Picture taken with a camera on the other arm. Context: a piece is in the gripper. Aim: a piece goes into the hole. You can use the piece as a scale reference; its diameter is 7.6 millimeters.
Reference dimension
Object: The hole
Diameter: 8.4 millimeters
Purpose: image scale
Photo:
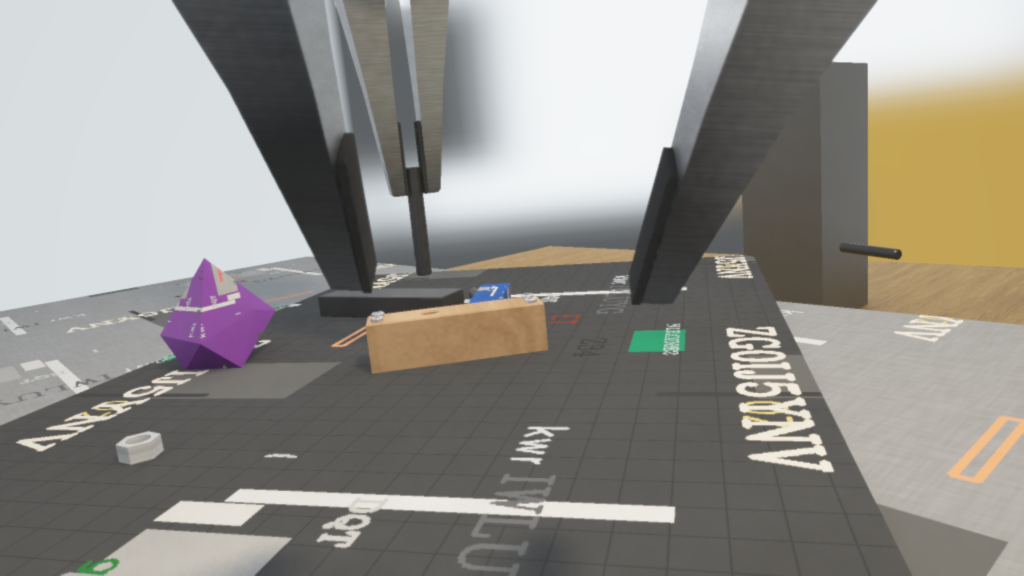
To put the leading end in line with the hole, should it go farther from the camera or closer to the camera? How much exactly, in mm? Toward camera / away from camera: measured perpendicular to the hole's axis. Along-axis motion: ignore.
Hard to tell from this view: probably between 8.0 mm closer and 2.0 mm farther. I'd look again from closer, or from another side.
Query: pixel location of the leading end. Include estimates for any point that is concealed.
(424, 274)
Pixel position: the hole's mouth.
(429, 312)
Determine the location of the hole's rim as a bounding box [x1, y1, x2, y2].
[420, 310, 437, 314]
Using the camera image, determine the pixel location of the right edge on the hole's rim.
(437, 311)
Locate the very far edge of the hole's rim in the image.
(429, 310)
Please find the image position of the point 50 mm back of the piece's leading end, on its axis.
(412, 171)
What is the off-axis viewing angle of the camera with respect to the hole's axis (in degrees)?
78 degrees
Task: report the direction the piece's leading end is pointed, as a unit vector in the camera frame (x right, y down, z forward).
[0.09, 0.98, 0.18]
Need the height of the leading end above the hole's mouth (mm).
18.8 mm
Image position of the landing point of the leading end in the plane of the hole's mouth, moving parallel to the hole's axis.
(428, 312)
